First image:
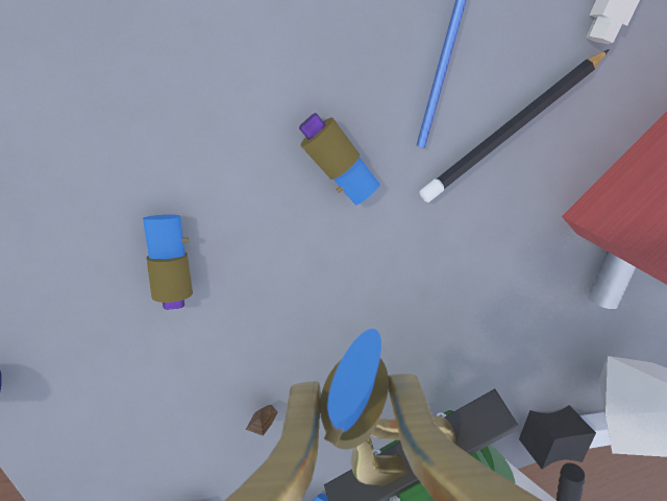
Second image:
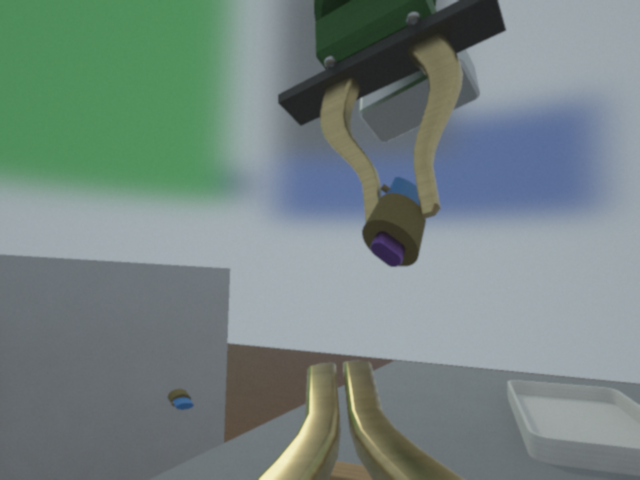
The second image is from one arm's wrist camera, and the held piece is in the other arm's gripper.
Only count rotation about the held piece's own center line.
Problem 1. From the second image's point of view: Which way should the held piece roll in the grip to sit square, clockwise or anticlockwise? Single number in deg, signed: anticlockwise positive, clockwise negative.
-30.0
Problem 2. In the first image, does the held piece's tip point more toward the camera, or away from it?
Away
